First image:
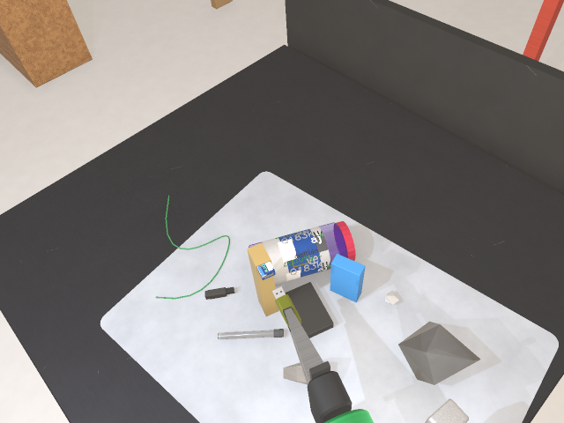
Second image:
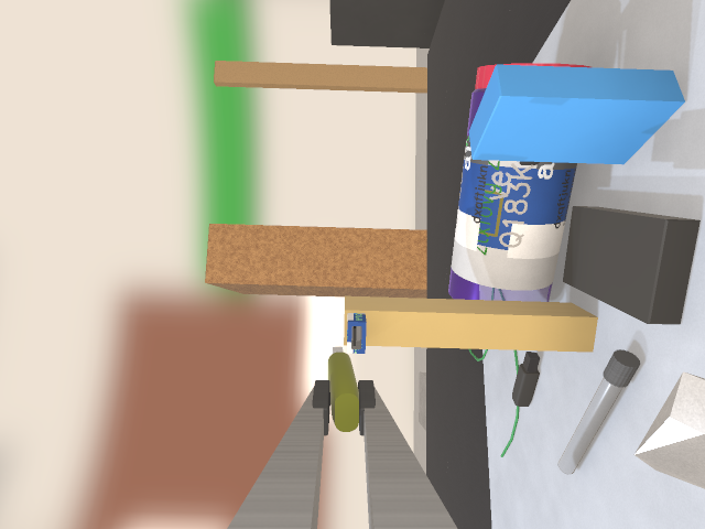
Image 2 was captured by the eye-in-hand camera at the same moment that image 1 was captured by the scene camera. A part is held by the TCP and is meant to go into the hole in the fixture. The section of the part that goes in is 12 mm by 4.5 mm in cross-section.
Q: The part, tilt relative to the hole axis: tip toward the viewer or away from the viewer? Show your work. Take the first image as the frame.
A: If it were straight, the part would be seen about 63° from end-on
It's seen about 68° from end-on
Its tail end leans 68 - 63 = 5° away from the viewer, so its tip points toward the viewer
Answer: Toward
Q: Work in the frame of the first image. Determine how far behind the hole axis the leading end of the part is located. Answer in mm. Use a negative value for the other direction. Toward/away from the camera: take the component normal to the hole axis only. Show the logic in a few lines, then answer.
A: The first image: tip at [276, 289], hole at [268, 275]
The second image: tip at [337, 359], hole at [356, 337]
Let g be the gap along the axis, d the offset away from the first image's camera, and s the offset to the right in the first image
s ≈ 1.0 mm
In the first image it looks 18.3 mm out along the axis: 0.87 g + 0.49 d = 18.3
In the second image it looks -9.4 mm across the axis (right is positive): 1.0 d - 0.06 s = -9.4
Solving: g = 26.3 mm, d = -9.3 mm
Answer: -9.3
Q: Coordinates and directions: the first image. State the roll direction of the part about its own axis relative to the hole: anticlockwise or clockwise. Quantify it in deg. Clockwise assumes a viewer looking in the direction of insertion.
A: 2° anticlockwise
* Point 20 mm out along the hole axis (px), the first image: [275, 288]
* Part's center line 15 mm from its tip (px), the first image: [282, 300]
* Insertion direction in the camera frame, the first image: [-0.42, -0.70, 0.58]
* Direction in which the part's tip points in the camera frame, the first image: [-0.44, -0.74, 0.51]
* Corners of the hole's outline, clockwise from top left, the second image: [352, 326], [362, 326], [361, 349], [351, 349]
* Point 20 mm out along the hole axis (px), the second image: [357, 353]
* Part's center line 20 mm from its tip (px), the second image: [340, 378]
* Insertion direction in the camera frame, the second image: [0.00, -0.19, 0.98]
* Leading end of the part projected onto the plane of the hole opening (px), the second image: [338, 338]
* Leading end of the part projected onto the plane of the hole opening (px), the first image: [267, 271]
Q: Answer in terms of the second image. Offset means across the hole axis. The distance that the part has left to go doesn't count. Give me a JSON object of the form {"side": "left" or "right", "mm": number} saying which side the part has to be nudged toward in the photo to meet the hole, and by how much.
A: {"side": "right", "mm": 9.4}
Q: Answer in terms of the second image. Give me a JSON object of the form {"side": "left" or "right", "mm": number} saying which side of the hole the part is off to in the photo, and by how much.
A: {"side": "left", "mm": 9.4}
